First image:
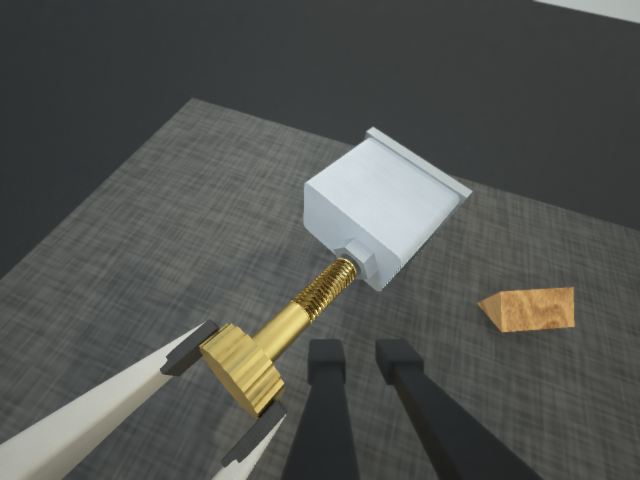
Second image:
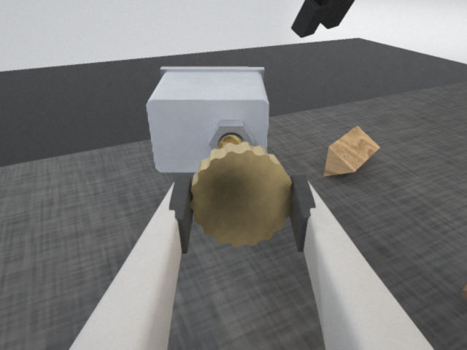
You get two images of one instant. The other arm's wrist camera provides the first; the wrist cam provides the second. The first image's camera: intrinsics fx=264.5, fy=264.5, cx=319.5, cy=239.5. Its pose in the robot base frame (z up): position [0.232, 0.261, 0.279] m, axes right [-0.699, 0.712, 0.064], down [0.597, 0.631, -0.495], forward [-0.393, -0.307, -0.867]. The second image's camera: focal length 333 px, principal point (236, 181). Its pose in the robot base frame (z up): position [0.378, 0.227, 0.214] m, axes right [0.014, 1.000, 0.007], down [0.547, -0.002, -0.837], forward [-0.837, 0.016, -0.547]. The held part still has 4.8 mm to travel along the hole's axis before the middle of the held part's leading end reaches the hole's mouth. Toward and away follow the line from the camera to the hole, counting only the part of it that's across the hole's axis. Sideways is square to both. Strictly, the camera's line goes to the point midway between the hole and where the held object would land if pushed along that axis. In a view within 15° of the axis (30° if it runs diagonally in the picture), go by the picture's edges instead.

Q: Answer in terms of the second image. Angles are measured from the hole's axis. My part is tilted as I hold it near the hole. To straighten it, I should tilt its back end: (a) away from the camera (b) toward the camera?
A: a
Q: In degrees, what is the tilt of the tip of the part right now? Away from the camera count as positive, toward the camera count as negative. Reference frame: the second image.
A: +14°
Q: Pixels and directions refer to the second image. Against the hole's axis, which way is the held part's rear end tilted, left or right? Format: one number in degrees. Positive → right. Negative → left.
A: 3
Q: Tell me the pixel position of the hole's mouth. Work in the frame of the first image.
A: (350, 264)
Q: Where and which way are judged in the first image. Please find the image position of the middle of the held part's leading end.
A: (346, 268)
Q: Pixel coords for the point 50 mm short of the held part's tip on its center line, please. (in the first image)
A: (301, 311)
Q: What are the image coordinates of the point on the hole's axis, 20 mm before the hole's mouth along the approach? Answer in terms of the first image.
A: (332, 281)
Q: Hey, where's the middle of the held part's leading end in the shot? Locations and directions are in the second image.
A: (231, 147)
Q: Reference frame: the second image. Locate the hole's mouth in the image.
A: (231, 144)
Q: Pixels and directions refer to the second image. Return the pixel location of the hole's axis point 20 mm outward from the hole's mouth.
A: (231, 157)
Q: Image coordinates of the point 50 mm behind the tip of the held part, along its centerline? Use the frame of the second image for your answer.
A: (235, 166)
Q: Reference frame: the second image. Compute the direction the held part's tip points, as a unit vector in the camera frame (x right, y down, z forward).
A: [-0.06, -0.33, 0.94]
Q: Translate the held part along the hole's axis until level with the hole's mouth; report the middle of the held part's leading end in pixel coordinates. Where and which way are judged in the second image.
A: (231, 144)
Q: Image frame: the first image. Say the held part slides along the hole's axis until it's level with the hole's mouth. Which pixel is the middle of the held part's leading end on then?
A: (350, 264)
